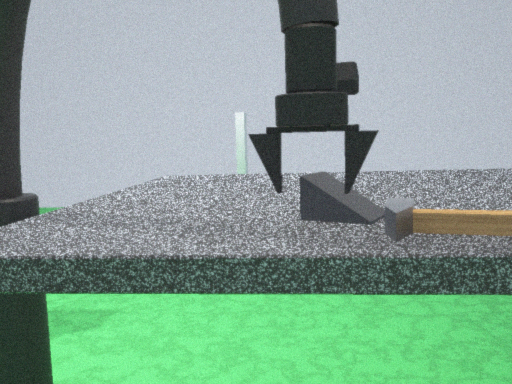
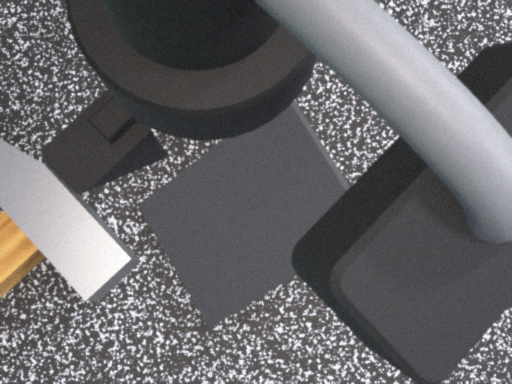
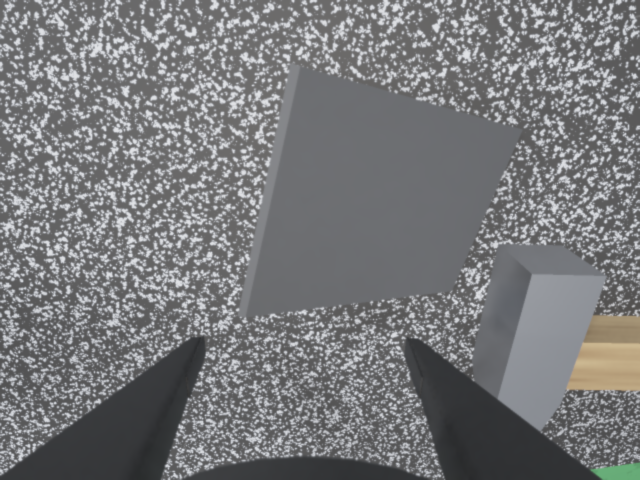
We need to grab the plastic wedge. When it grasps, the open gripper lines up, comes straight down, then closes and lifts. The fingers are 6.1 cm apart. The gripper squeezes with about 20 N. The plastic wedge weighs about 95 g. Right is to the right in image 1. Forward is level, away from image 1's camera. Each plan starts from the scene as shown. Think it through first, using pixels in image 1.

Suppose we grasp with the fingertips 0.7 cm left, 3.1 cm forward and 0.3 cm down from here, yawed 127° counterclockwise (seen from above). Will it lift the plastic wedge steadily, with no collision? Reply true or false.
Open fingertips: (290, 189) and (316, 195)
Their height above the table: 2.7 cm
Way in: clear.
The fingers overlap it by 1.7 cm from their tips.
They meet a corner or a slope.
That's too steep for friction to hold.
Answer: false

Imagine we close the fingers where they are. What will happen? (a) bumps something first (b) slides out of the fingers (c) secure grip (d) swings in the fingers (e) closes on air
Open fingertips: (281, 193) and (345, 193)
Their height above the table: 3.0 cm
Way in: clear.
Between the pads: nothing. They close 1.1 cm to the side of it.
Answer: e

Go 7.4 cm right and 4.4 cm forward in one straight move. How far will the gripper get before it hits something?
Path of the gripper's tip: (312, 193) to (378, 186)
Height above the table: 3.0 cm to 3.0 cm
After 2.2 cm, a finger hits the plastic wedge at (299, 175).
Answer: About 2.2 cm
